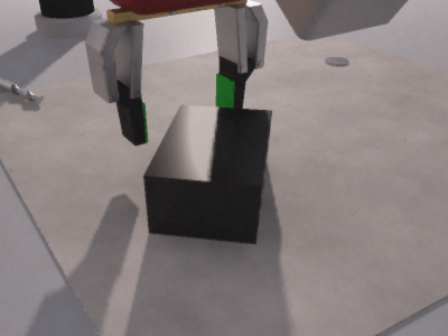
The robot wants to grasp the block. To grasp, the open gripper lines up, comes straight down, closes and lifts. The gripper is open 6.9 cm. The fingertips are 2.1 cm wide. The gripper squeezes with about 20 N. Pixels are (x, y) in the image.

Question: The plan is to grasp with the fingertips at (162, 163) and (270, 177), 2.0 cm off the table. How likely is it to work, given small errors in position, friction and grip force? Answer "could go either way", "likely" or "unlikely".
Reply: could go either way
